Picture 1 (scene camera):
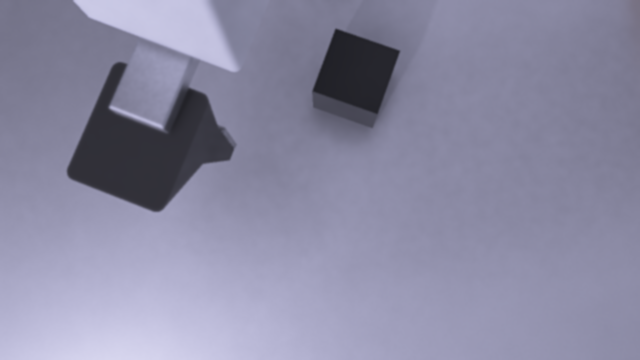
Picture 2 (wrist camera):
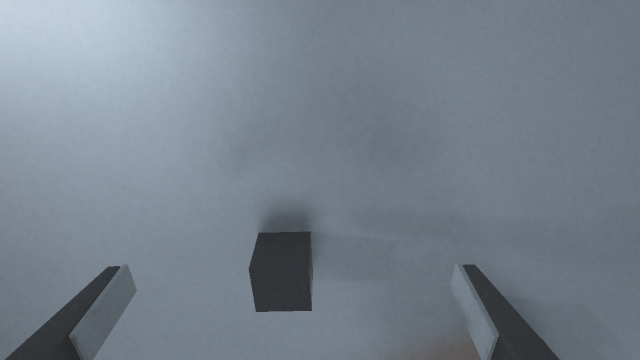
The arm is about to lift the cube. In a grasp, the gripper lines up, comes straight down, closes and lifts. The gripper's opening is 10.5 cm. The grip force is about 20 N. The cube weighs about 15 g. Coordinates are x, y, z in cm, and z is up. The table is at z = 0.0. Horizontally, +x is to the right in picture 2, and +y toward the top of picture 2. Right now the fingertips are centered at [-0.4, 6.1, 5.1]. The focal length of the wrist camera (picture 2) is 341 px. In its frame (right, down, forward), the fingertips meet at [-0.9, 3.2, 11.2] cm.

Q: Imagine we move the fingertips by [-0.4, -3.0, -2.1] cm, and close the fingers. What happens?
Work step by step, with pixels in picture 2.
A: Open fingertips: [166, 295] and [412, 294]
Their height above the table: 2.9 cm
Way in: clear.
Between the pads: nothing. They close 0.4 cm short of it.
Answer: The fingers miss it, and close on air.

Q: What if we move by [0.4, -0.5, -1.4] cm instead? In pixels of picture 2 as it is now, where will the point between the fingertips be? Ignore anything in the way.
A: [305, 260]

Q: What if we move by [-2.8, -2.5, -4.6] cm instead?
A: [242, 248]

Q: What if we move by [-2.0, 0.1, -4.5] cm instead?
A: [255, 203]

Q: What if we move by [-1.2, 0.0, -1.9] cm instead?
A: [263, 240]

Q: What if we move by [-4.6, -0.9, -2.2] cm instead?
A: [181, 254]

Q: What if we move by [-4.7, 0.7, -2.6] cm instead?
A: [176, 215]
